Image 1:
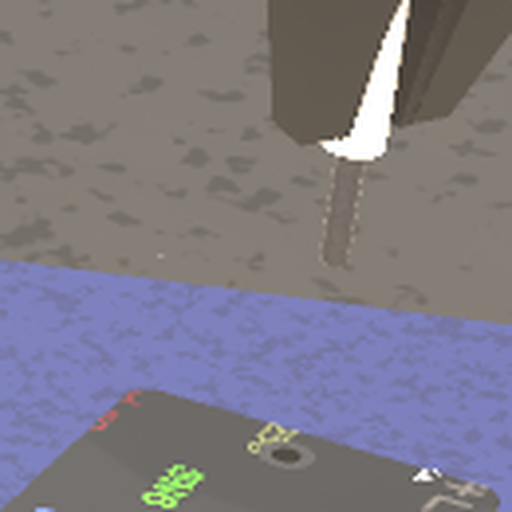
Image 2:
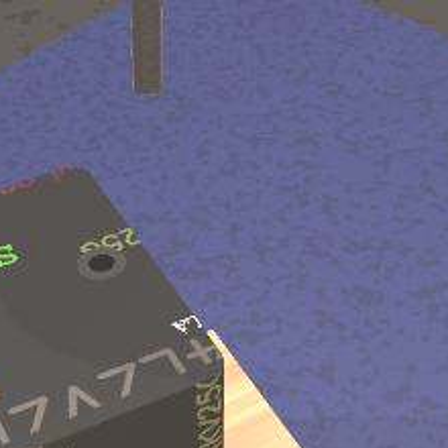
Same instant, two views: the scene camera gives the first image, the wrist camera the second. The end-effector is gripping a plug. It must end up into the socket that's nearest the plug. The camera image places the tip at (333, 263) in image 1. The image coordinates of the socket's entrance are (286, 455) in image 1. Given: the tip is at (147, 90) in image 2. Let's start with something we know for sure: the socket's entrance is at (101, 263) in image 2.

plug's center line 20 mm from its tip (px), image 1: (354, 132)
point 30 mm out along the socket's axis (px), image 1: (309, 265)
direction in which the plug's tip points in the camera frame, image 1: [-0.12, 0.88, 0.45]
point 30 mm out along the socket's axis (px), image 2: (76, 85)
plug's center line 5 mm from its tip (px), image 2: (146, 54)
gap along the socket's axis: 26 mm
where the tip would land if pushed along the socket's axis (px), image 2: (158, 241)
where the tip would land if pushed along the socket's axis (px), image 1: (313, 426)

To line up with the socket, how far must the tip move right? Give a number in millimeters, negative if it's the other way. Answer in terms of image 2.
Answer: -9

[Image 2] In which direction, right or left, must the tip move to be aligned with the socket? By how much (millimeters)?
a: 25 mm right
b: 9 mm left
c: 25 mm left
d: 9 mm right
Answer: b

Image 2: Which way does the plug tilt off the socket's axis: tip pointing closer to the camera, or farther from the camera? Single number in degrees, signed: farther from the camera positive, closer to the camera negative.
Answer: 0

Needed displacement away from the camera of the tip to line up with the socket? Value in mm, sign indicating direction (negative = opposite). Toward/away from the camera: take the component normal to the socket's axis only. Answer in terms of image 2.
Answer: -4

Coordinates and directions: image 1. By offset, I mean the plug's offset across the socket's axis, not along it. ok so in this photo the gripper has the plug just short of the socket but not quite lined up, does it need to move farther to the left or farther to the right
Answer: farther to the left
